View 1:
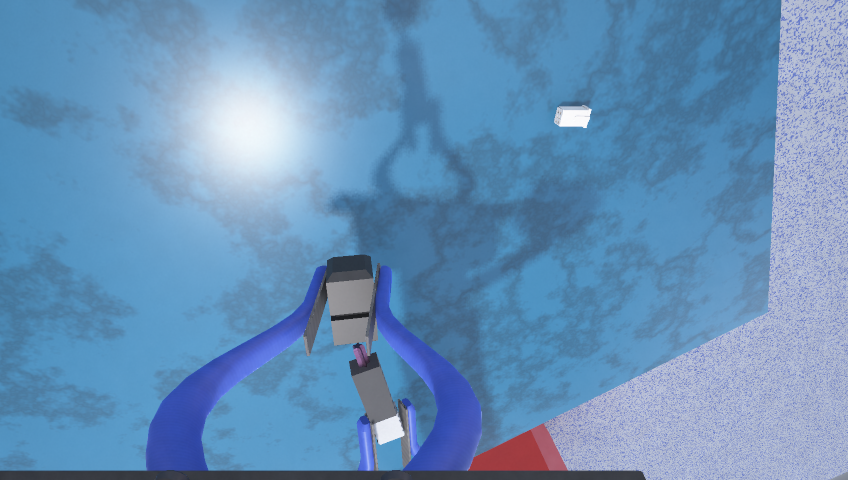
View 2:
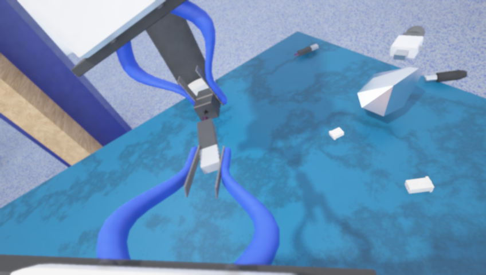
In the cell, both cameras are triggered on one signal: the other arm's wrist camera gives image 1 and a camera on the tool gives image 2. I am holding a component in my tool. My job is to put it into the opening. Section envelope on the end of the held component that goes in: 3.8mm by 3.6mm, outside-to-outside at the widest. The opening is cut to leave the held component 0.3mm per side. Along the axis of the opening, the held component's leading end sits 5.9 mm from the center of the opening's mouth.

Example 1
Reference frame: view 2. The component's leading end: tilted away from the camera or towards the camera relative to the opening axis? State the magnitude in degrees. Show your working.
Leading end at [205, 117]
30 mm back along its center line: [208, 147]
If it were straight, that would be at [198, 148]
The difference has a component of 2.7 px towards the camera
At about 1.35 px/mm, that's 2.7 / 1.35 = 2.0 mm
Its back end leans asin(2.0 / 30) = 4° that way, so its leading end points away from the camera
Answer: away, 4°
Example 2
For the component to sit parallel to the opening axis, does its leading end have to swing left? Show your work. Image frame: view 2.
Leading end at [205, 117]
30 mm back along its center line: [208, 147]
If it were straight, that would be at [198, 148]
The difference has a component of 10.1 px right
At about 1.84 px/mm, that's 10.1 / 1.84 = 5.5 mm
Its back end leans asin(5.5 / 30) = 11° that way, so its leading end points left
Answer: no
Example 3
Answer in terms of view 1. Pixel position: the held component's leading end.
[357, 345]
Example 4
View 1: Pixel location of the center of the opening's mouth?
[355, 330]
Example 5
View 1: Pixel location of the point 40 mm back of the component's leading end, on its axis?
[386, 423]
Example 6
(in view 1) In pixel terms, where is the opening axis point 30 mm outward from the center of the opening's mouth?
[363, 400]
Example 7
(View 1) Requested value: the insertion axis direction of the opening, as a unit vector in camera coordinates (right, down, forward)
[-0.01, -0.89, -0.46]
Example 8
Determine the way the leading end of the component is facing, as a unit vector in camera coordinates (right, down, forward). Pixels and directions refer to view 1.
[-0.19, -0.83, -0.52]
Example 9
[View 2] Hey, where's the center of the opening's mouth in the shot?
[206, 112]
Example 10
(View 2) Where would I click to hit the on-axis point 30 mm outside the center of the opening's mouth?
[199, 141]
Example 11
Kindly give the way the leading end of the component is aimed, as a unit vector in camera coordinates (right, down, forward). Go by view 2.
[-0.19, -0.60, 0.77]
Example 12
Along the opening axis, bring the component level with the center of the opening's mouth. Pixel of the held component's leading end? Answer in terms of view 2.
[206, 112]
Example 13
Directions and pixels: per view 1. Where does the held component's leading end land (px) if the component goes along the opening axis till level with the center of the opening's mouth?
[355, 330]
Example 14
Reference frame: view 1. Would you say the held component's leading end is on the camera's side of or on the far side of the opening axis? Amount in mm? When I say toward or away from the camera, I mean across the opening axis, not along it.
camera's side, 0.1 mm
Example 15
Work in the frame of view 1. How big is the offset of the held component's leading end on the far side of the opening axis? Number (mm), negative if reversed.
-0.1
